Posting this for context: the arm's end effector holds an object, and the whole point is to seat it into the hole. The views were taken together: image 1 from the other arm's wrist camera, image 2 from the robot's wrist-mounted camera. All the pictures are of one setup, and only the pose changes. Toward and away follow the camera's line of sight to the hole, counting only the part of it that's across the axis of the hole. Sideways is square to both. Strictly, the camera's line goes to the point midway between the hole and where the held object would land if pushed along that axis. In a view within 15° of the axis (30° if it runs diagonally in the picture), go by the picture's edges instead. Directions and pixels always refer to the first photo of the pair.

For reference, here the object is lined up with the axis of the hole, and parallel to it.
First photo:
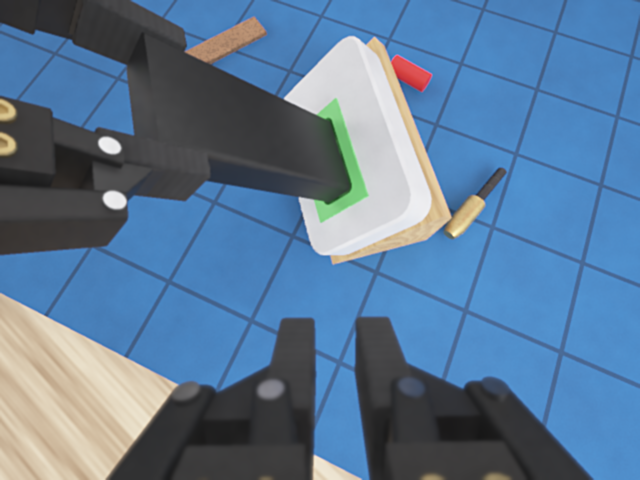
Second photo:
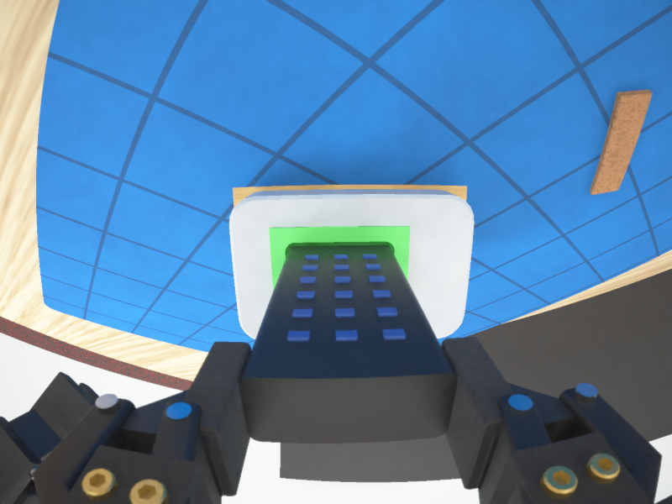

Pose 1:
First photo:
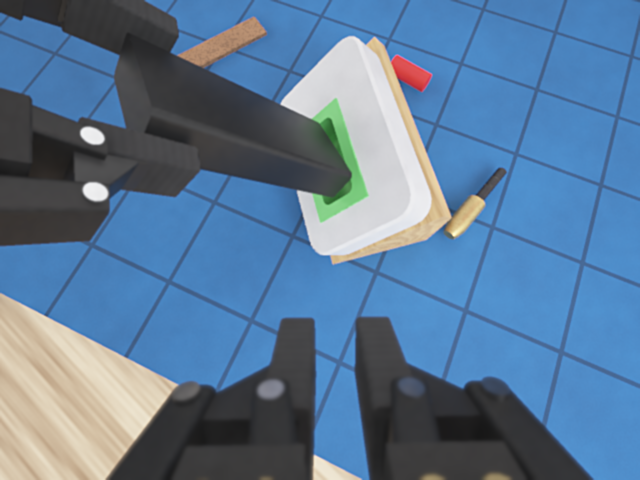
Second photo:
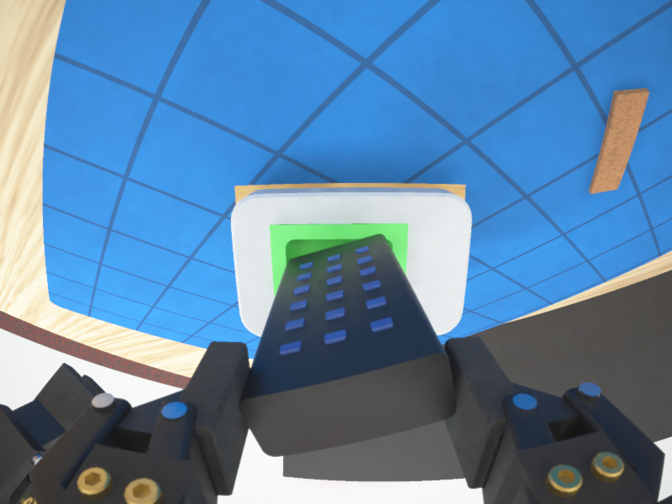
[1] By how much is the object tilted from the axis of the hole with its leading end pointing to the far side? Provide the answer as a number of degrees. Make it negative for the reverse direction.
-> -1

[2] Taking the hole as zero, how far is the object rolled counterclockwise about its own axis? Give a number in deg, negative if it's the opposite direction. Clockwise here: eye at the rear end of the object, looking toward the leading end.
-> 16

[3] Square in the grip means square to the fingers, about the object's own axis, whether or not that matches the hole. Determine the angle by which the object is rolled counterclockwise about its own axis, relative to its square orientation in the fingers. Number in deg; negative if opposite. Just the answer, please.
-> 16

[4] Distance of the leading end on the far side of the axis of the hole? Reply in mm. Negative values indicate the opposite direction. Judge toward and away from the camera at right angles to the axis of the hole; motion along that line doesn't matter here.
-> -0.1

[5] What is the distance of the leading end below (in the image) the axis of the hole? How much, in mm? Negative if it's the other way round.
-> -0.6

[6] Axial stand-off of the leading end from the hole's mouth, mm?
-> 3.2 mm
